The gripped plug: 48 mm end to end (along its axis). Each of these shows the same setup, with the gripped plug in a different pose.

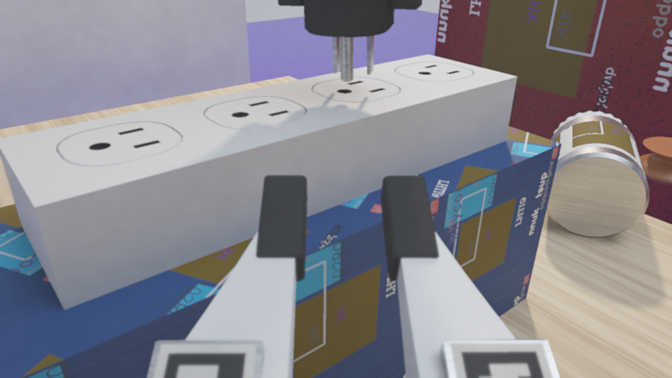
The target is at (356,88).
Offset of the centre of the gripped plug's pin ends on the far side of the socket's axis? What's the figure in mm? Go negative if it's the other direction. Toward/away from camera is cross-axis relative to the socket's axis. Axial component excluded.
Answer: -7
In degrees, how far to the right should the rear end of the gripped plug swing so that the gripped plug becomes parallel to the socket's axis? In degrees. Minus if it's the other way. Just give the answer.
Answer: +1.9
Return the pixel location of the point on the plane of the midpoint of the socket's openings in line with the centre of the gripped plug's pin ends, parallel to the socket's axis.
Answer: (350,94)
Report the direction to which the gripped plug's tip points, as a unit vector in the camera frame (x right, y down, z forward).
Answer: [0.02, 0.89, 0.46]
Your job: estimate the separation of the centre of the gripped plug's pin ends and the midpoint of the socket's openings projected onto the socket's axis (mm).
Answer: 7

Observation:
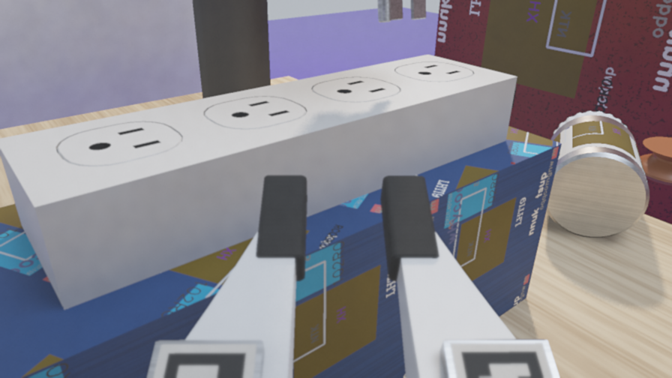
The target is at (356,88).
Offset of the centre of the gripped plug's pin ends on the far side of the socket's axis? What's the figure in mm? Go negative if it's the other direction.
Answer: +7
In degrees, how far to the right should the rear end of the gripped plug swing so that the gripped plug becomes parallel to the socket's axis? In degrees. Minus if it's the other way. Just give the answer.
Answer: +5.8
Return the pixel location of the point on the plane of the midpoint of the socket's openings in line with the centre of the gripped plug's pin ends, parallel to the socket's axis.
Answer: (392,84)
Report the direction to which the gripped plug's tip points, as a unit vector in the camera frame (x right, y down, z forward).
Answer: [0.08, 0.94, 0.33]
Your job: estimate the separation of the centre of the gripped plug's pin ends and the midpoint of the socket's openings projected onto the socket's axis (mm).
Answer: 24

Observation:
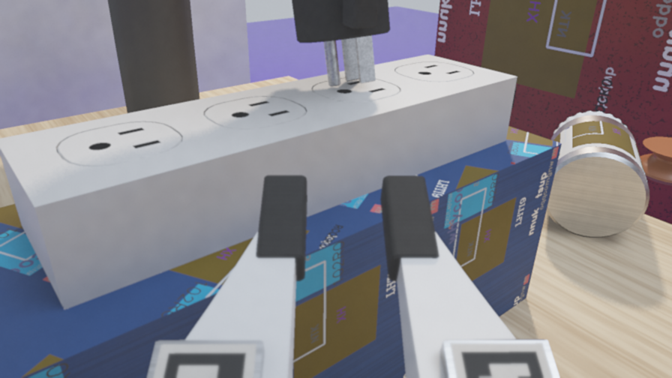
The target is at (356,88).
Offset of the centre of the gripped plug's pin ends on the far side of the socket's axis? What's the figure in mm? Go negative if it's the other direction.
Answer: +3
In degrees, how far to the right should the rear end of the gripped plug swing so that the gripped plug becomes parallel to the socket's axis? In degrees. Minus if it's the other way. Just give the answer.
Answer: +7.5
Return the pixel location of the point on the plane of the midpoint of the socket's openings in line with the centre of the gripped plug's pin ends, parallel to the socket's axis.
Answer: (348,86)
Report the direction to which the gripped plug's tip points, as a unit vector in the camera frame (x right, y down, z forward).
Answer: [0.11, 0.94, 0.32]
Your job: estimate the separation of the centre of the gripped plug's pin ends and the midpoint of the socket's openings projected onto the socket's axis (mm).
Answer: 1

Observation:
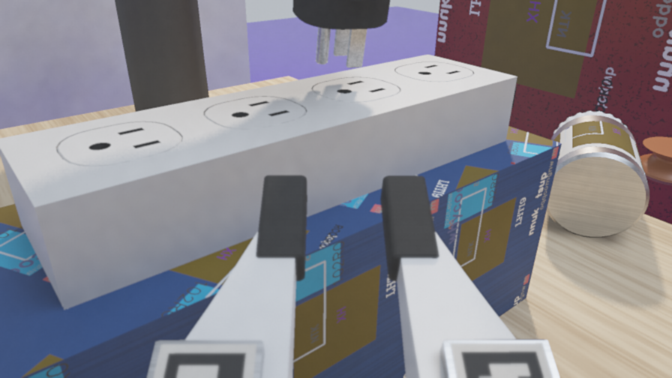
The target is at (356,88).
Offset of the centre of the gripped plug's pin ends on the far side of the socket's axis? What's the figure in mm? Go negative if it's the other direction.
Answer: +8
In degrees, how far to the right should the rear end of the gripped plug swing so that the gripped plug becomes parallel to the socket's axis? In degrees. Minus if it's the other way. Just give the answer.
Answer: -5.0
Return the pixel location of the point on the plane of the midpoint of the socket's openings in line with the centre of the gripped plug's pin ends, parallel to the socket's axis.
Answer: (335,82)
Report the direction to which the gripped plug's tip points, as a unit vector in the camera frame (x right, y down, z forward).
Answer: [-0.10, 0.83, 0.56]
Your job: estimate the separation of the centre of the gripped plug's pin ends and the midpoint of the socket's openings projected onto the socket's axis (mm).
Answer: 8

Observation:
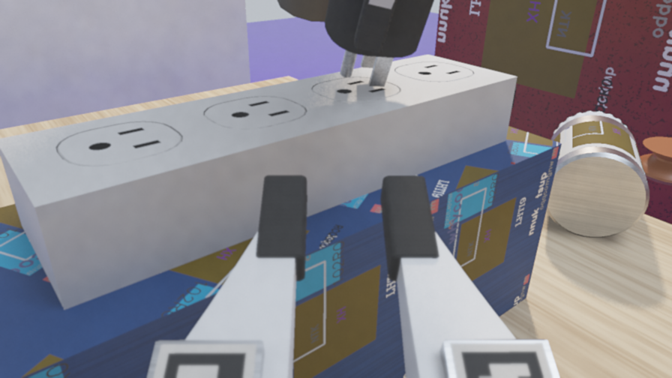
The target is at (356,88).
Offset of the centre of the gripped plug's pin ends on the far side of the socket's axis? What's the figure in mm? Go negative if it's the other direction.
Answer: +6
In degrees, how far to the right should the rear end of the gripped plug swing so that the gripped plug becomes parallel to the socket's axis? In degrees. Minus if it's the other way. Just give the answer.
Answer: -11.8
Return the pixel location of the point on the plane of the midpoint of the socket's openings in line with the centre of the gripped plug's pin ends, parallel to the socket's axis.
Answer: (359,84)
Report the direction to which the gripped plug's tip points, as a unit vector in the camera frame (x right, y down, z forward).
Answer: [-0.20, 0.70, 0.69]
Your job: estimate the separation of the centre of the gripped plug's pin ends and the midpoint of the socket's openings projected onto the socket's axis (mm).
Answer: 4

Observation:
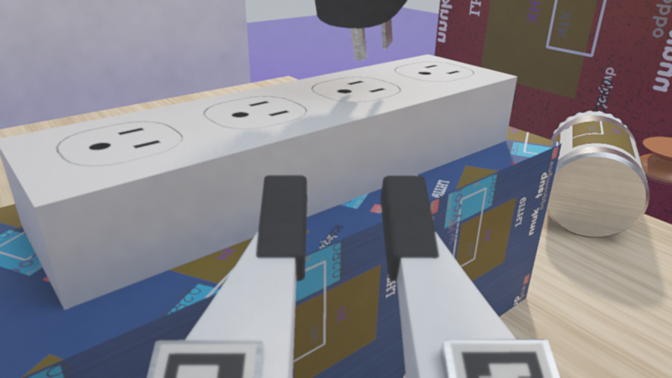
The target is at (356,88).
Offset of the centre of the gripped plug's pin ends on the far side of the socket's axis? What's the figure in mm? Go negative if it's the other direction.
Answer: +4
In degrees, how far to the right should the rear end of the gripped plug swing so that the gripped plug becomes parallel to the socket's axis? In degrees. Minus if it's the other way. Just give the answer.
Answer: +6.8
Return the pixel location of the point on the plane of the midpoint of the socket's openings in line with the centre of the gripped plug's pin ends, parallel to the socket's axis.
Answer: (365,86)
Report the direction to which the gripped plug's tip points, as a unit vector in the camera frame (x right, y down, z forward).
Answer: [0.12, 0.72, 0.68]
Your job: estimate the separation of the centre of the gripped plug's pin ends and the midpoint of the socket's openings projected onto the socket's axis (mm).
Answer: 14

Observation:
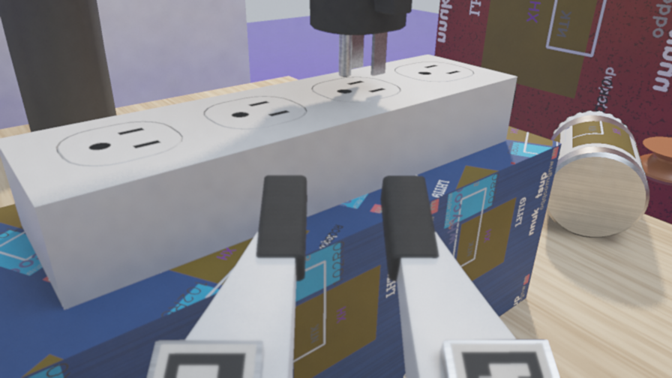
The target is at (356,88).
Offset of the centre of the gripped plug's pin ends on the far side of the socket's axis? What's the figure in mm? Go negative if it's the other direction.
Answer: 0
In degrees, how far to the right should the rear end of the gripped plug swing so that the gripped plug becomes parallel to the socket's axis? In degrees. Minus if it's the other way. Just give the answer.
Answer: 0.0
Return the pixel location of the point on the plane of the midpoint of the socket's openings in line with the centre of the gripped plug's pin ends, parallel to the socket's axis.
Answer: (356,88)
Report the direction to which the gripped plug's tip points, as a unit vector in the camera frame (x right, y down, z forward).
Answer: [-0.01, 0.89, 0.46]
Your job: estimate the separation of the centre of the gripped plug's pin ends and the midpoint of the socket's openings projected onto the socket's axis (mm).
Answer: 6

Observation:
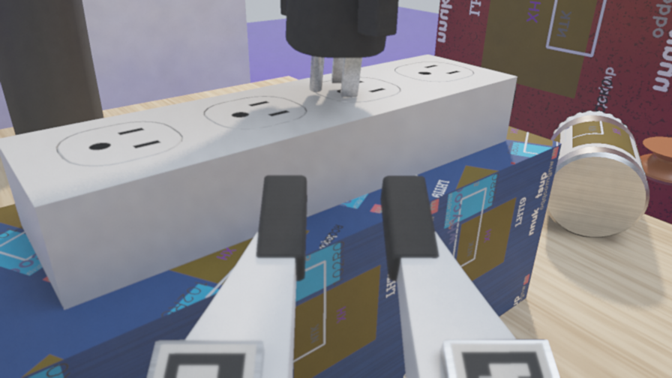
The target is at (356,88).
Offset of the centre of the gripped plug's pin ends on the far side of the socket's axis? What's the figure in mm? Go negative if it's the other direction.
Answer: -7
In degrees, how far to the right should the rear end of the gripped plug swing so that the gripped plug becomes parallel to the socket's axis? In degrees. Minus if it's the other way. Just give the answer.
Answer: -4.6
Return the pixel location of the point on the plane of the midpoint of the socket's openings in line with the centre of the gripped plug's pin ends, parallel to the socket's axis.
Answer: (330,93)
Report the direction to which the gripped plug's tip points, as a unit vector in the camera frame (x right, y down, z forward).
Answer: [-0.09, 0.83, 0.54]
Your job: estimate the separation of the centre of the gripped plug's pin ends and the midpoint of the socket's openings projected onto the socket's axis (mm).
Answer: 1
